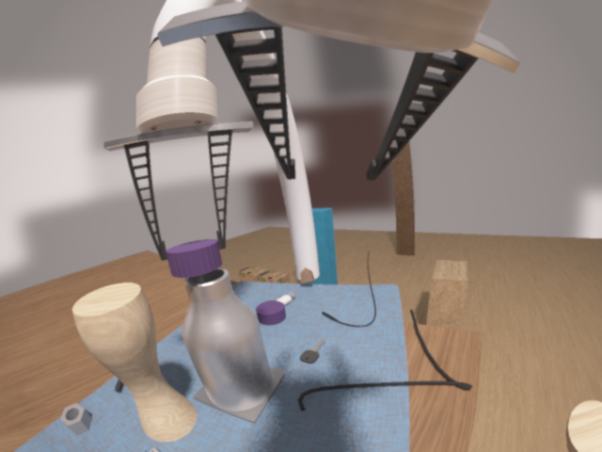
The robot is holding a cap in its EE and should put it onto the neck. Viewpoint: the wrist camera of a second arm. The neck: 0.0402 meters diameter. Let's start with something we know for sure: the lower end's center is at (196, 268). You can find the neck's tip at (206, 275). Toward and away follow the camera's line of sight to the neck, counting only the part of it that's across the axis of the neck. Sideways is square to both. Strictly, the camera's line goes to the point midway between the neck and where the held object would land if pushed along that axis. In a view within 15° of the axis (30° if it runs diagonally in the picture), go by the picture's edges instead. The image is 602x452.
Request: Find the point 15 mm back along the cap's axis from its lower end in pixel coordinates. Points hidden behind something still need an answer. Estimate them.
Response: (192, 251)
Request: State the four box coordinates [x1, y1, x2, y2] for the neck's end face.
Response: [185, 268, 227, 284]
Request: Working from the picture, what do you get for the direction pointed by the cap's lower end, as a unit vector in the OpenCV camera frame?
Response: [0.13, 0.98, 0.16]
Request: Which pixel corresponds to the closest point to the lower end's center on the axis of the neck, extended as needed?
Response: (204, 266)
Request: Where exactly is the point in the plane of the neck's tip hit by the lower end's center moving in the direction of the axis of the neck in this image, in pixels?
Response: (198, 277)
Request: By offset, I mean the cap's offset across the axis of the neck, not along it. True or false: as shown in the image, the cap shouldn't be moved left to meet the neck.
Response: True
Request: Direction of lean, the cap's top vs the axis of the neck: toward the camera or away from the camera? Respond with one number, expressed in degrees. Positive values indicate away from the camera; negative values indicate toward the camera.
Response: 2
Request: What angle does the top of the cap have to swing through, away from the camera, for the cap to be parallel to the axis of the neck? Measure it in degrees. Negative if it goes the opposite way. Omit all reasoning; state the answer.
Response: -2
